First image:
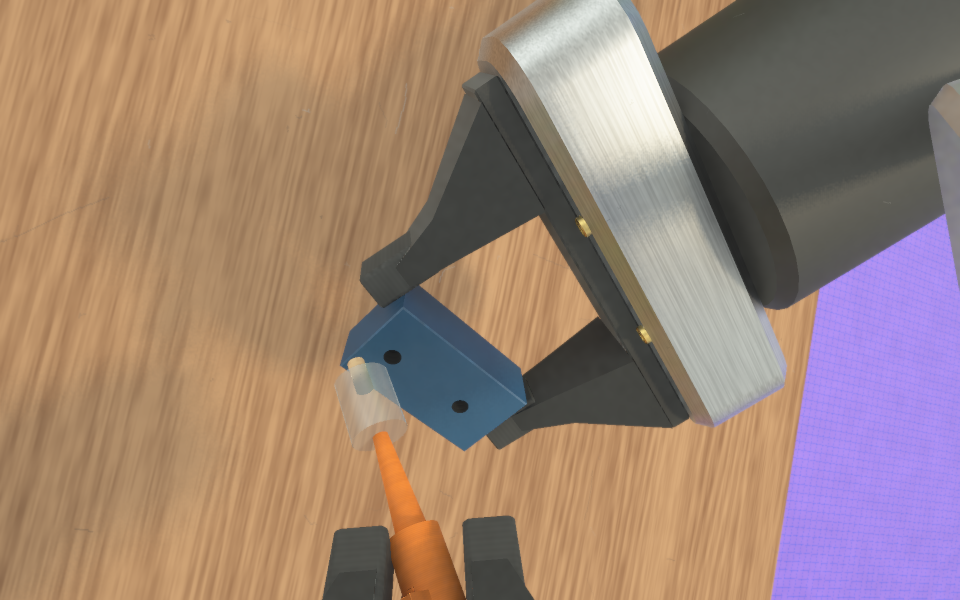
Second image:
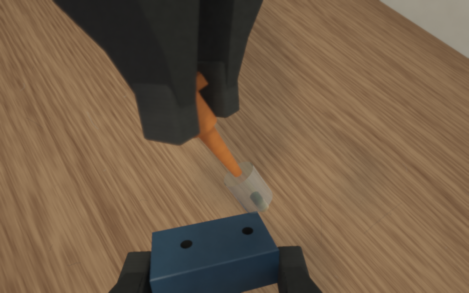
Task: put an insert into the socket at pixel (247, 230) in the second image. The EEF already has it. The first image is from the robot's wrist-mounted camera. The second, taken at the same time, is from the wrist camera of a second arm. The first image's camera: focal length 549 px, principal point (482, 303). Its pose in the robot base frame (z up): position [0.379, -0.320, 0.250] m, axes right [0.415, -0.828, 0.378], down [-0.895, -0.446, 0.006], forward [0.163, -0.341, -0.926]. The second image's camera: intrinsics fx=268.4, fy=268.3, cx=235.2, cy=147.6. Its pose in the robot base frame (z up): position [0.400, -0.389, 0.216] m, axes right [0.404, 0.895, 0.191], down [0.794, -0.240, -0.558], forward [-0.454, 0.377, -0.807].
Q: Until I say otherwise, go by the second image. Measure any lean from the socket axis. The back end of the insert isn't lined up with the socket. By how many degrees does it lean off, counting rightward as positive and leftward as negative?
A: -28°
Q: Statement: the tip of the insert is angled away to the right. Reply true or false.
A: true
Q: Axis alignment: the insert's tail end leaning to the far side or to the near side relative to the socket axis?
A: near side
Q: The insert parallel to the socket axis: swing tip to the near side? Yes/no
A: yes
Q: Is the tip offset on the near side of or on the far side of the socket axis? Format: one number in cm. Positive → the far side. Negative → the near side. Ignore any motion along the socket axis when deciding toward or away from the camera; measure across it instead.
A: +0.5
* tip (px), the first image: (355, 362)
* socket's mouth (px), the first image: (392, 357)
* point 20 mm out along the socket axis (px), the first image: (384, 411)
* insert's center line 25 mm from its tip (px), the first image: (387, 457)
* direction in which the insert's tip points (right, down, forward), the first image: [-0.39, -0.73, 0.56]
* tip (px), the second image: (264, 208)
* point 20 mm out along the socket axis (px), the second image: (245, 185)
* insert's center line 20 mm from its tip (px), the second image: (237, 173)
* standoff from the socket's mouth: 0.7 cm
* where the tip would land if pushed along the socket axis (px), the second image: (264, 222)
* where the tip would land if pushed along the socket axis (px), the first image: (359, 346)
